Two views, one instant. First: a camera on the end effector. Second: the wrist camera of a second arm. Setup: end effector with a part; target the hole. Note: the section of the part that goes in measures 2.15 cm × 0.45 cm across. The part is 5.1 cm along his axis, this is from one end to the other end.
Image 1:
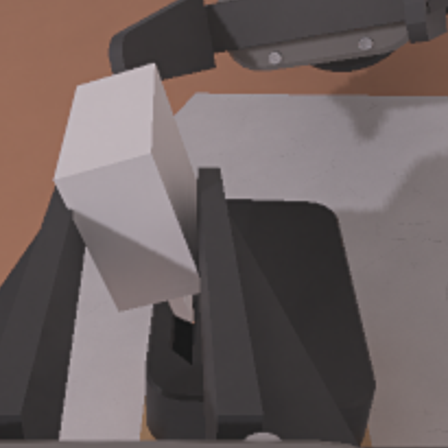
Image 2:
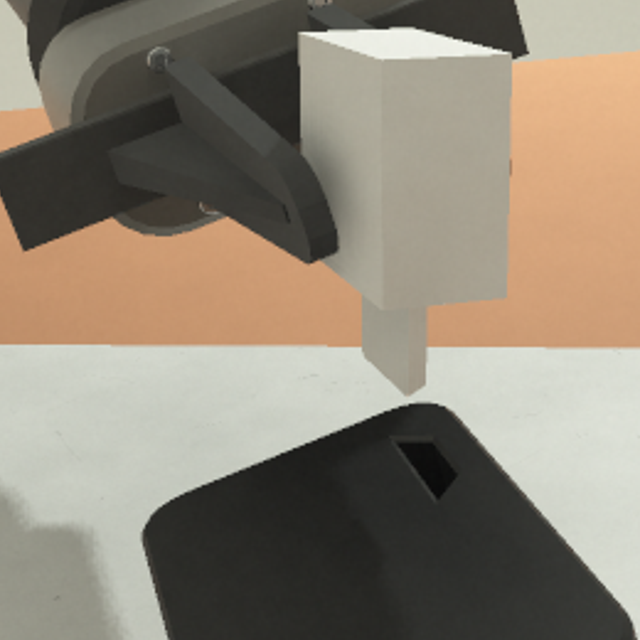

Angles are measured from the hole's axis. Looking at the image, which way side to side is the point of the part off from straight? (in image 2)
Left
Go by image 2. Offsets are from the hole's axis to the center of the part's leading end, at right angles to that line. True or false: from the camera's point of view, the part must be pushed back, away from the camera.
False
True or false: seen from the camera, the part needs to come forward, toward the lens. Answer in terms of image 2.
True
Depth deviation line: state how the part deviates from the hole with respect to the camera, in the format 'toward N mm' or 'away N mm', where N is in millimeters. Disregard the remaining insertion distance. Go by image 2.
away 3 mm
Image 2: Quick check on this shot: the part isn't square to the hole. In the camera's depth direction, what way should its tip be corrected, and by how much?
Away from the camera, 5°
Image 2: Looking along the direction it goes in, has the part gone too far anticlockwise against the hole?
Yes
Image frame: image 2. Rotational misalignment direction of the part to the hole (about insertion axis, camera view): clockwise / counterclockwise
counterclockwise
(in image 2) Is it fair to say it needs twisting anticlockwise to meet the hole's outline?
No
